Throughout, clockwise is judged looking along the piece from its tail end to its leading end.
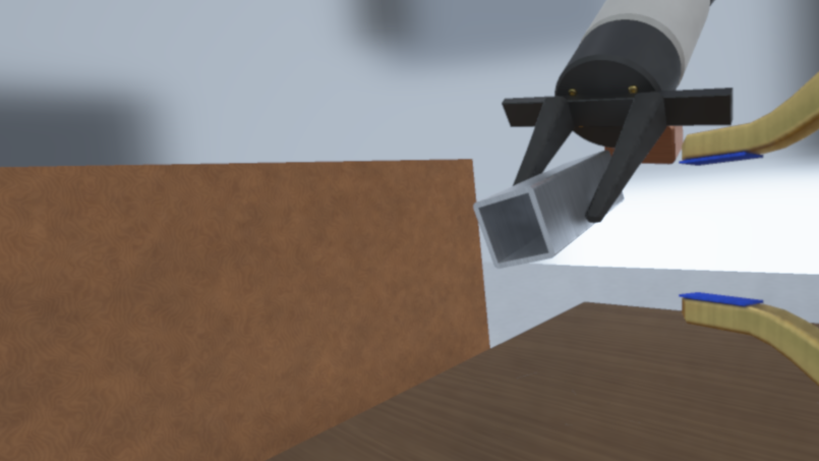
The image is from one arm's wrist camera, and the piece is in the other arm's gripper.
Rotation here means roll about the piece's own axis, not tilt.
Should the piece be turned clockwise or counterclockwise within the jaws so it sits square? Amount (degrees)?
19° counterclockwise

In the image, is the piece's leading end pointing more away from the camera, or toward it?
Toward
